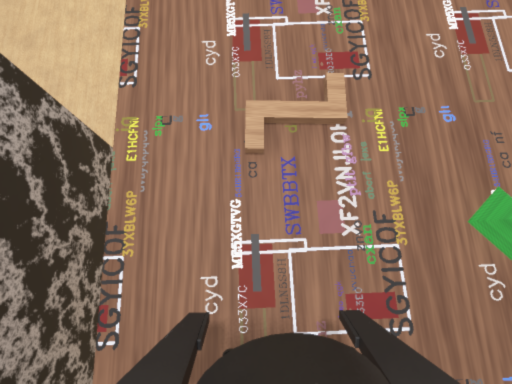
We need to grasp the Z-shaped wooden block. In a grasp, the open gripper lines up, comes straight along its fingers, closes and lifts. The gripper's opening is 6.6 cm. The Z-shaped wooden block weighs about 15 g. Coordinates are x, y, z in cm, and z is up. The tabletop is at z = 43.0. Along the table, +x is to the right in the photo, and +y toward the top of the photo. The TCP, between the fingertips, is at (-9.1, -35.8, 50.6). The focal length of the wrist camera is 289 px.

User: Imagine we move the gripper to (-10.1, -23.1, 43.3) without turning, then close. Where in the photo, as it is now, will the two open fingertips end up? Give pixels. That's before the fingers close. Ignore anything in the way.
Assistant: (216, 144) and (292, 143)

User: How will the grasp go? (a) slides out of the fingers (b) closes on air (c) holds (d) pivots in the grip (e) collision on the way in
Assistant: c
